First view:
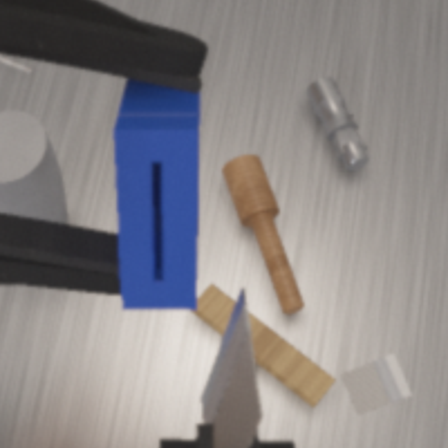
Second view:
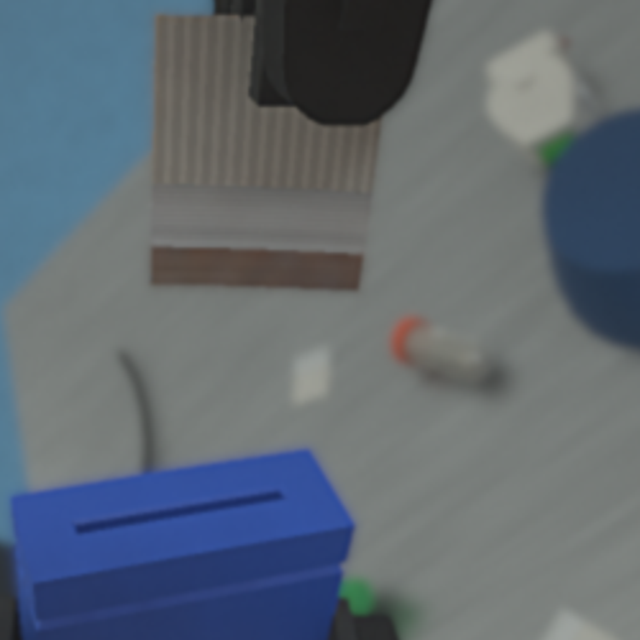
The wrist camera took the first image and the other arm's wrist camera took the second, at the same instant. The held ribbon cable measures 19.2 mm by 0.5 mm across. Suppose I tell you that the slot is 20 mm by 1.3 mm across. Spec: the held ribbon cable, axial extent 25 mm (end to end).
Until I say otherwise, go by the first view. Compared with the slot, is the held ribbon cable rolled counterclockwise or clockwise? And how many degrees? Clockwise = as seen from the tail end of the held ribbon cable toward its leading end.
clockwise, 15 degrees
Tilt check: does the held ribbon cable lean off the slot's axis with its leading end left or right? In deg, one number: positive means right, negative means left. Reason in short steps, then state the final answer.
Leading end at (221, 344)
10 mm back along its center line: (226, 392)
If it were straight, that would be at (222, 392)
The difference has a component of 4.4 px right
At about 7.88 px/mm, that's 4.4 / 7.88 = 0.6 mm
Its tail end leans asin(0.6 / 10) = 3° that way, so its leading end points left
Final answer: -3
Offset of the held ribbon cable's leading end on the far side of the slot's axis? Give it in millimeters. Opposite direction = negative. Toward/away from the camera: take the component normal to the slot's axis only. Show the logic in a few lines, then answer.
The first view: leading end at (221, 344), slot at (157, 225)
The second view: leading end at (255, 287), slot at (182, 509)
Let g be the gap along the axis, d the offset away from the first view's camera, and s the offset to the right in the first view
s ≈ 9.7 mm
In the first view it looks 15.2 mm out along the axis: 0.49 g + 0.87 d - 0.07 s = 15.2
In the second view it looks 20.7 mm out along the axis: 0.73 g + 0.21 d + 0.65 s = 20.7
Solving: g = 17.3 mm, d = 8.5 mm
Final answer: 8.5
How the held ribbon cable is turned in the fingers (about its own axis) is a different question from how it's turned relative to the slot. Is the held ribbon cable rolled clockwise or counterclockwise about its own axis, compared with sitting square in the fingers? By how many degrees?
clockwise, 15 degrees
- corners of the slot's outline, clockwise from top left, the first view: (151, 163), (160, 163), (162, 282), (154, 282)
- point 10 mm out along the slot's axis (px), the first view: (153, 260)
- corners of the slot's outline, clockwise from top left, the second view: (75, 522), (280, 488), (285, 496), (78, 531)
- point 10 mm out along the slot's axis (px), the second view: (188, 423)
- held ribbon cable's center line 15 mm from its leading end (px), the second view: (267, 131)
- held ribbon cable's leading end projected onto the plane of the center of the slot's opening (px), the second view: (238, 433)
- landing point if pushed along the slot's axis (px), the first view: (220, 276)
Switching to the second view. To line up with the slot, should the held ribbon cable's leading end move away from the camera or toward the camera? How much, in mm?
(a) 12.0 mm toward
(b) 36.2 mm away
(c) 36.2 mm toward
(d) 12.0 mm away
a
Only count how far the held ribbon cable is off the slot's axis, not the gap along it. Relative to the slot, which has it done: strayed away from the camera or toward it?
away
